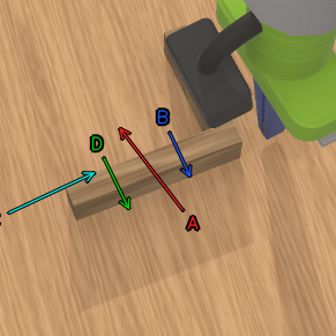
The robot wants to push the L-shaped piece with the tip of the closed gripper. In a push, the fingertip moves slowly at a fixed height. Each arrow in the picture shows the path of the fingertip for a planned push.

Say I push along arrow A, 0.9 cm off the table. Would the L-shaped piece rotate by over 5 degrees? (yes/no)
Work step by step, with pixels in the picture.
The push goes from (183, 210) to (120, 128).
In the picture, it goes mostly up.
The center of mass is at (171, 135).
The push's line passes left of the center of mass.
Pushing up, left of the center of mass, turns it clockwise.
Answer: yes
